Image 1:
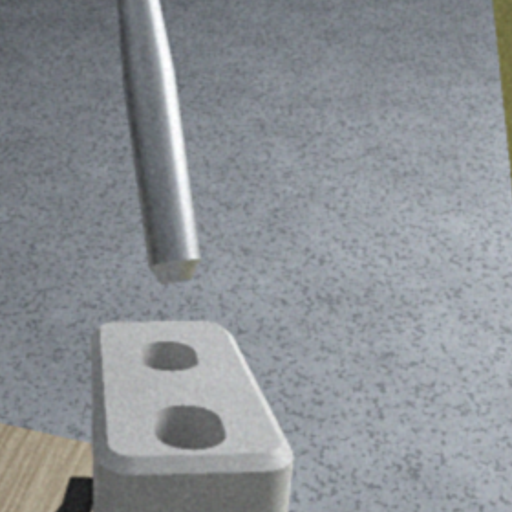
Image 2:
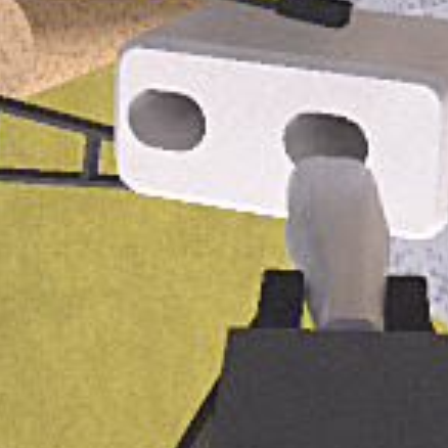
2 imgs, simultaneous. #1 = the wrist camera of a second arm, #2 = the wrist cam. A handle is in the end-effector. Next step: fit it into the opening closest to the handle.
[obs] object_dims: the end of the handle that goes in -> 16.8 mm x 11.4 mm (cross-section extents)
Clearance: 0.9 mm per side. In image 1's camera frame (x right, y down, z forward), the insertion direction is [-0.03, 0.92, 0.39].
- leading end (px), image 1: (176, 281)
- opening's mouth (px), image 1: (168, 355)
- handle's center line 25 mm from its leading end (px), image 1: (161, 172)
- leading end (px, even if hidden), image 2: (331, 182)
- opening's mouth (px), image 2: (325, 144)
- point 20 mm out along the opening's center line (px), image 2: (290, 173)
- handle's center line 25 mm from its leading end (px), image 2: (334, 212)
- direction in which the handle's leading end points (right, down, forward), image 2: [-0.03, -0.12, 0.99]
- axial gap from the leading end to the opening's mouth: 16 mm
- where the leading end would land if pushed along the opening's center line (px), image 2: (356, 159)
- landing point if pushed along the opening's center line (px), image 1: (174, 344)
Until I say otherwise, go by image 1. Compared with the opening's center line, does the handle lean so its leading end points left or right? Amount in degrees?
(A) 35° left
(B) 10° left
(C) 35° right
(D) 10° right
D
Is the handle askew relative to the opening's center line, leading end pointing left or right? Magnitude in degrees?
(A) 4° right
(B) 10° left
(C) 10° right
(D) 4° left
C
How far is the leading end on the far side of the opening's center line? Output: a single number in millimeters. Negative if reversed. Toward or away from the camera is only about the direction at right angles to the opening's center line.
+7
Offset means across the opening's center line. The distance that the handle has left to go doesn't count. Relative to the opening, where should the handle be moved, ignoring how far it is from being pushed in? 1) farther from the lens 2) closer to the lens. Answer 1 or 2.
2
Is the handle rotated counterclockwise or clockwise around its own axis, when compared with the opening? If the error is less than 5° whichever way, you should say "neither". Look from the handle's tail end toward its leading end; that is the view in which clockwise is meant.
neither
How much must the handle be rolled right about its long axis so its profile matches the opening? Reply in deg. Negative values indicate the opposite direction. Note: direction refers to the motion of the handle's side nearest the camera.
-2
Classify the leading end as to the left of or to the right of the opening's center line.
right
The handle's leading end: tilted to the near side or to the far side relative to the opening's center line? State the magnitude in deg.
19° to the near side
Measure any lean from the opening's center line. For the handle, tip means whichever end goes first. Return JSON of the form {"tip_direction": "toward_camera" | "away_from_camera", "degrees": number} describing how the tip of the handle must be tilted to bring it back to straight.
{"tip_direction": "away_from_camera", "degrees": 19}
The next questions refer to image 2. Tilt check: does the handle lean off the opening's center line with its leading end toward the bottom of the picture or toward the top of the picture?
down
